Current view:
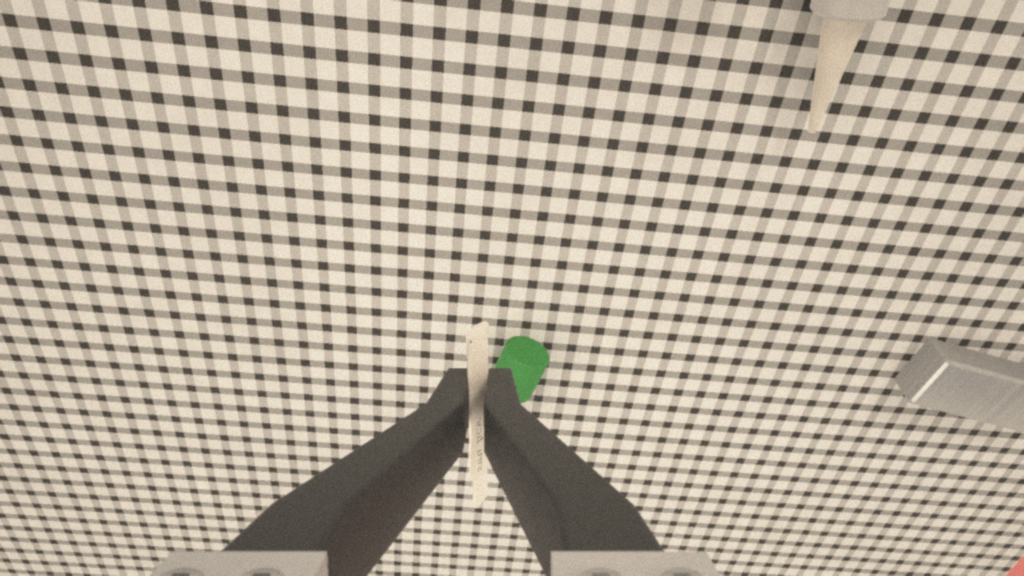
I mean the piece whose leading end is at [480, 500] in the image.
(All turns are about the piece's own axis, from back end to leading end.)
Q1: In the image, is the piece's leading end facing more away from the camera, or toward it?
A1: away
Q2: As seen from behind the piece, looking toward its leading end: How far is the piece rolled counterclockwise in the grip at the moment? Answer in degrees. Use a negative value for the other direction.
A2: -26
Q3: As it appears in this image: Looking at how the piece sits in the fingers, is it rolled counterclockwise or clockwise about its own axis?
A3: clockwise
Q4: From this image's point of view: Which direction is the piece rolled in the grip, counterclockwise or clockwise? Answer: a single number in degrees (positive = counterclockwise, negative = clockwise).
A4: -26
